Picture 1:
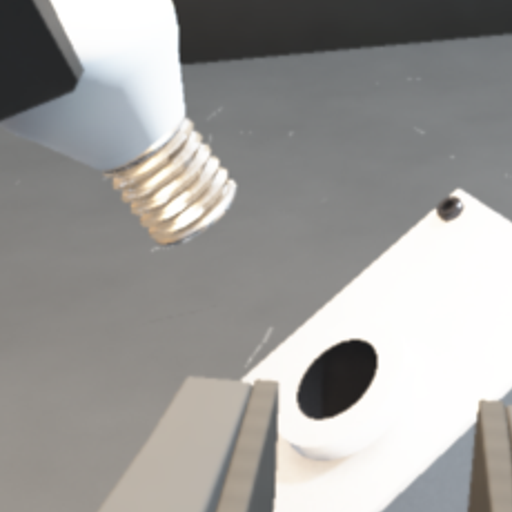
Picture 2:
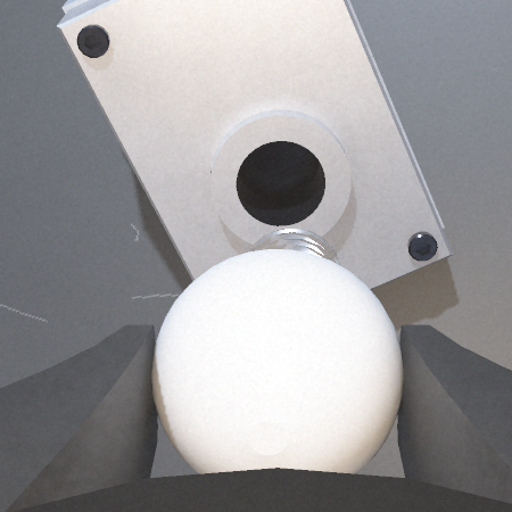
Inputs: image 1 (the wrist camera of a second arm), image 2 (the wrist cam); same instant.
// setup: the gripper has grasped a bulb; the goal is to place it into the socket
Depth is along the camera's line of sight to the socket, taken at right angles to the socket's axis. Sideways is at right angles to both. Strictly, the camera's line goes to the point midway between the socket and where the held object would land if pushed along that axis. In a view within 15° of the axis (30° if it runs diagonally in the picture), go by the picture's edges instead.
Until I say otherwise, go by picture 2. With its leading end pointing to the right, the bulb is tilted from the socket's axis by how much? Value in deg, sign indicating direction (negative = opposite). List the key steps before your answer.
Leading end at [293, 272]
50 mm back along its center line: [270, 418]
If it were straight, that would be at [314, 424]
The difference has a component of 42.5 px to the left
At about 7.78 px/mm, that's 42.5 / 7.78 = 5.5 mm
Its tail end leans asin(5.5 / 50) = 6° that way, so its leading end points to the right
Answer: 6
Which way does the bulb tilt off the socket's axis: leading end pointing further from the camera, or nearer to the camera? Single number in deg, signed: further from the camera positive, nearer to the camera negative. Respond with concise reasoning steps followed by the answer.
If it were straight, the bulb would be seen about 23° from end-on
It's seen about 22° from end-on
Its tail end leans 23 - 22 = 1° nearer to the camera, so its leading end points further from the camera
Answer: 1
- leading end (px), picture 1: [197, 215]
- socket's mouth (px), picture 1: [336, 378]
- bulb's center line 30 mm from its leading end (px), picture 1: [95, 75]
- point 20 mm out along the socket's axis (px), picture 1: [280, 310]
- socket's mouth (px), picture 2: [281, 184]
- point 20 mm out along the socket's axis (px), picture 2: [285, 217]
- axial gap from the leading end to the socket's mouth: 45.7 mm
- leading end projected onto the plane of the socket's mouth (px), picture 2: [281, 186]
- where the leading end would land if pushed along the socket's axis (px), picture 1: [335, 378]
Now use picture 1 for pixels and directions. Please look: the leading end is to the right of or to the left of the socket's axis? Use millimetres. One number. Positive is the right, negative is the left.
-0.3
